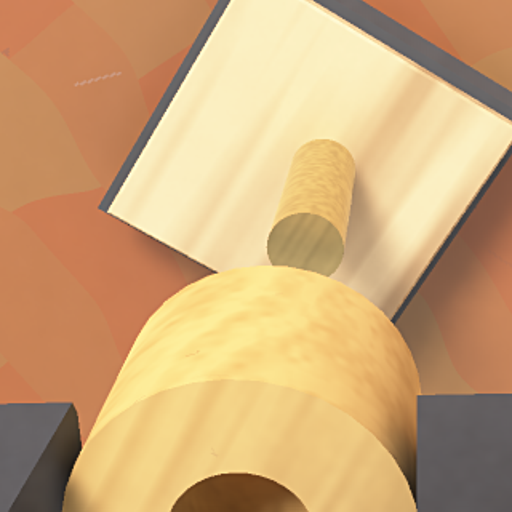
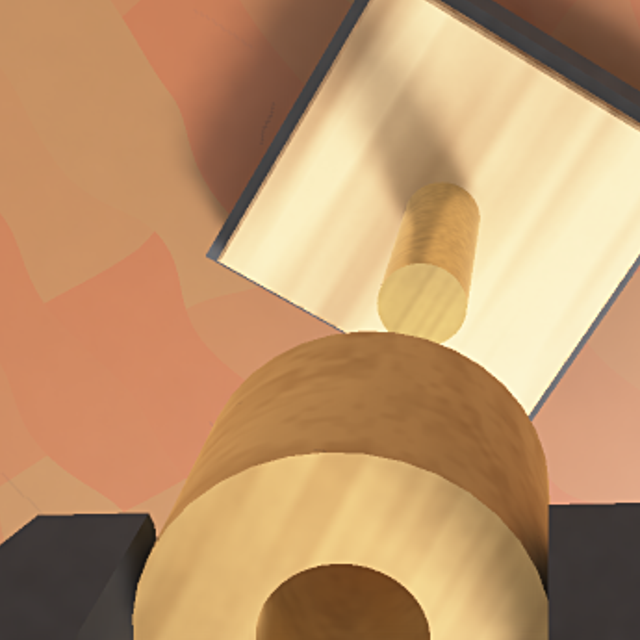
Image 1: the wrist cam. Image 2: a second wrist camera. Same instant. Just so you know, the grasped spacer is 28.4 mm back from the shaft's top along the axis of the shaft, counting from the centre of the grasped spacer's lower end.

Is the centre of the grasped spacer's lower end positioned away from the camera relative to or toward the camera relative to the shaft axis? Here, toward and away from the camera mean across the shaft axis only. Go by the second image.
away
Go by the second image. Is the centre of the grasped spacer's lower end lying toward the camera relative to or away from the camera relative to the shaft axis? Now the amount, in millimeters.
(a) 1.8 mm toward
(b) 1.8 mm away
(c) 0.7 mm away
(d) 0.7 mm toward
c
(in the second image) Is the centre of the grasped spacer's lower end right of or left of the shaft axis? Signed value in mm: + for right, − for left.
-0.2
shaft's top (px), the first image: [305, 248]
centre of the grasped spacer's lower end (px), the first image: [273, 398]
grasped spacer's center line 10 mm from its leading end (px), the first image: [254, 480]
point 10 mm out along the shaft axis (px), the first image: [294, 294]
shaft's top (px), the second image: [422, 305]
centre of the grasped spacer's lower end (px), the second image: [376, 488]
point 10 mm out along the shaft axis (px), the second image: [410, 356]
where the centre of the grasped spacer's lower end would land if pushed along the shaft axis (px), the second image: [418, 312]
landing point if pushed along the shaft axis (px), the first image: [308, 242]
